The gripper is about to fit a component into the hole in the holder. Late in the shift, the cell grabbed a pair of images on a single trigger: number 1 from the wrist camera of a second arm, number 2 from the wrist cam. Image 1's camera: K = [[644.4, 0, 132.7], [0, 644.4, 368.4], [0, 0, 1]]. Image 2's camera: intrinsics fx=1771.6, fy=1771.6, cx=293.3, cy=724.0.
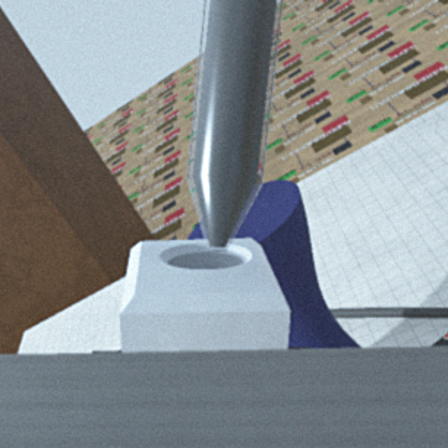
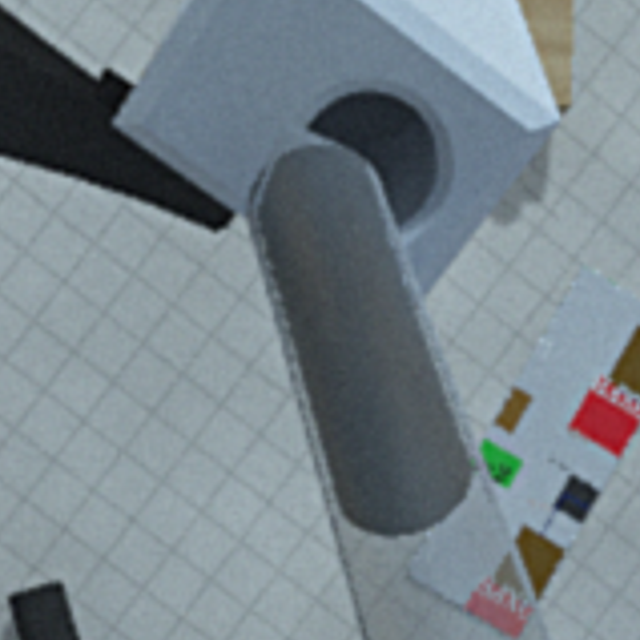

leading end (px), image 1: (217, 251)
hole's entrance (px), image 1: (205, 255)
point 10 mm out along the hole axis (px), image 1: (205, 205)
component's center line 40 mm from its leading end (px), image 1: (240, 26)
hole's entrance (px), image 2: (367, 167)
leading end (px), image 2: (293, 142)
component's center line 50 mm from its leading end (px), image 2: (389, 439)
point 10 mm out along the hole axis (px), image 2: (366, 192)
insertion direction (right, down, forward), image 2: [0.04, -0.52, 0.85]
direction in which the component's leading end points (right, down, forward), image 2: [-0.17, -0.74, 0.66]
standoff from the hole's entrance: 3.3 mm
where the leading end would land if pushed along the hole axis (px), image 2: (294, 135)
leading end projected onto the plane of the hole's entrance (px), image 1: (216, 267)

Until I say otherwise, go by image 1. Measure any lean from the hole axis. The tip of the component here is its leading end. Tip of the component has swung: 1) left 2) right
1

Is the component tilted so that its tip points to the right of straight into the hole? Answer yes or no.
no

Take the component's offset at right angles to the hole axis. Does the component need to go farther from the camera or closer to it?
Farther from the camera, by 8.3 mm.

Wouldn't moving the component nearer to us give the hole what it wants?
No

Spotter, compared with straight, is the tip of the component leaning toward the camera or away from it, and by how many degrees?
Toward the camera, 20°

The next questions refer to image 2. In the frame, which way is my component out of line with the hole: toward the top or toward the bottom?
top

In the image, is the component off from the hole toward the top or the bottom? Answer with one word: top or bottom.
top
